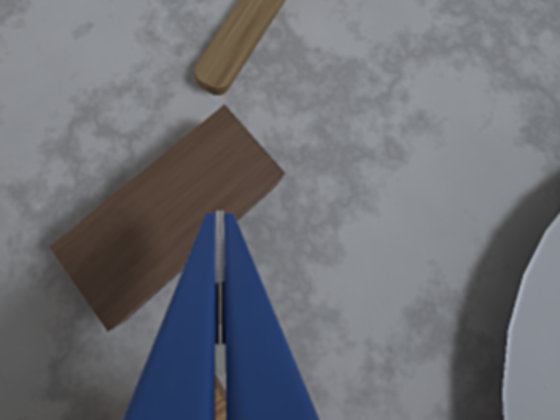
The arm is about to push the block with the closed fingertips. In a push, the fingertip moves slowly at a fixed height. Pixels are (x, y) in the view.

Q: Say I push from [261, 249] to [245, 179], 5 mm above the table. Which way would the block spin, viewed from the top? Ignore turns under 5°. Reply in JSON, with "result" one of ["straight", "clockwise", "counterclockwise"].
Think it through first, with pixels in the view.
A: In the view, it goes mostly up.
The center of mass is at [175, 213].
The push's line passes right of the center of mass.
Pushing up, right of the center of mass, turns it counterclockwise.
Answer: {"result": "counterclockwise"}
